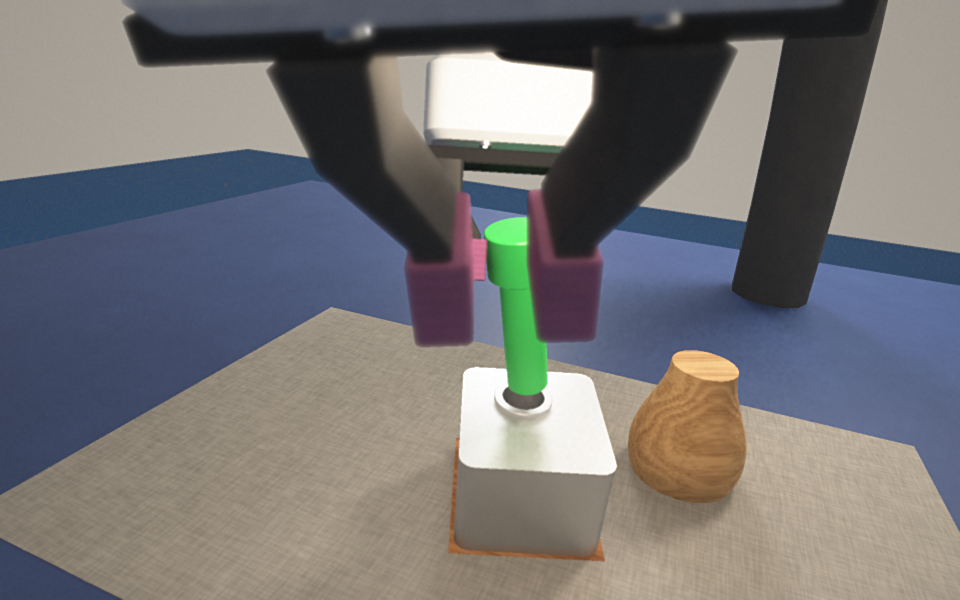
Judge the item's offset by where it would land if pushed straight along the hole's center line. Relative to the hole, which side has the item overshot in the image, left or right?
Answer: Right

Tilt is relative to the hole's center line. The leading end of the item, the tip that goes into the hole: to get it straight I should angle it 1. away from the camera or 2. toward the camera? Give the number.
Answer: 2

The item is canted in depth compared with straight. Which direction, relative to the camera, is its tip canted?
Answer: Away from the camera

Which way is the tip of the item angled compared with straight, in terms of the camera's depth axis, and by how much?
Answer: Away from the camera, 3°

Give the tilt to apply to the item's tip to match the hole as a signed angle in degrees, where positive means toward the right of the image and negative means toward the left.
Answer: -9°

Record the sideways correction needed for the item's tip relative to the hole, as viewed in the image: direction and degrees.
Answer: Left, 9°

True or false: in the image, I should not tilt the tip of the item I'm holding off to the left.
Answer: False
